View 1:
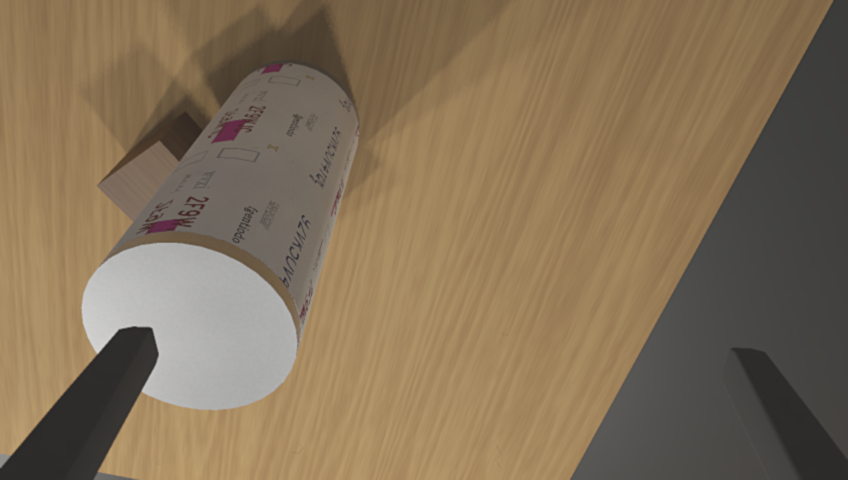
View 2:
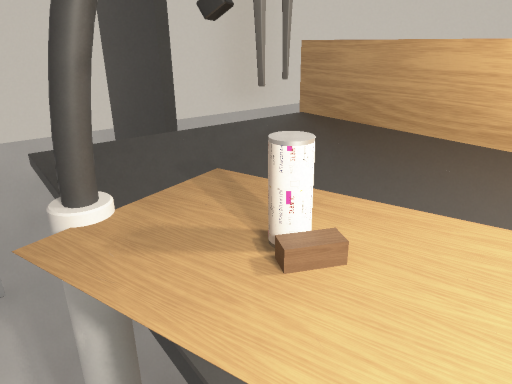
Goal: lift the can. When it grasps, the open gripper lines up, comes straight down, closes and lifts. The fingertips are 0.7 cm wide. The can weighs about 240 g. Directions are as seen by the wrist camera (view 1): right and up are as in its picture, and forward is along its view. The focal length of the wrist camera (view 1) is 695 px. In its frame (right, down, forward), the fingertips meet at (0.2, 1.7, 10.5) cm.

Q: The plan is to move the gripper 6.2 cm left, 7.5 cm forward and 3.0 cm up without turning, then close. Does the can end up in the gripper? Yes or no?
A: No

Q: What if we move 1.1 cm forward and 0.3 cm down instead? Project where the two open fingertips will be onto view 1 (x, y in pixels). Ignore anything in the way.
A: (183, 347) and (697, 366)

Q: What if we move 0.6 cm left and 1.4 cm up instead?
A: (113, 251) and (682, 269)

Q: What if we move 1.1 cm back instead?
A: (124, 353) and (761, 377)

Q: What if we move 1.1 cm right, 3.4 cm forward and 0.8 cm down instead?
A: (276, 355) and (706, 370)
